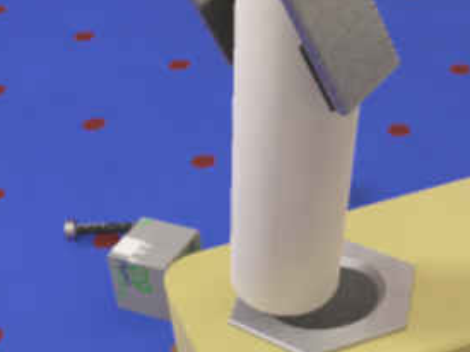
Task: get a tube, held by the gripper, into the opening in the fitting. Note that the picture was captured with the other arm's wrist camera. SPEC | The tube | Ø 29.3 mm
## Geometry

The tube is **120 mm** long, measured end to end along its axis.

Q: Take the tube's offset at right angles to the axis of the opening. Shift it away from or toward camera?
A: Toward
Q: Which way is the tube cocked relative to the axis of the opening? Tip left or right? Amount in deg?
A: 8° left
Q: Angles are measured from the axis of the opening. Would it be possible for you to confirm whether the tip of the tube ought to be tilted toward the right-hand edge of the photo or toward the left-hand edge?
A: It ought to be tilted toward the right-hand edge.
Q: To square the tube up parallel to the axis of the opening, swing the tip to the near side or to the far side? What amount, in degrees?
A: 12° to the near side
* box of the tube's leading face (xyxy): [230, 236, 338, 315]
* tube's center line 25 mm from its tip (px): (289, 207)
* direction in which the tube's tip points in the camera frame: [-0.11, 0.72, 0.68]
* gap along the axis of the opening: 5 mm
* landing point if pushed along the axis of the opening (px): (286, 290)
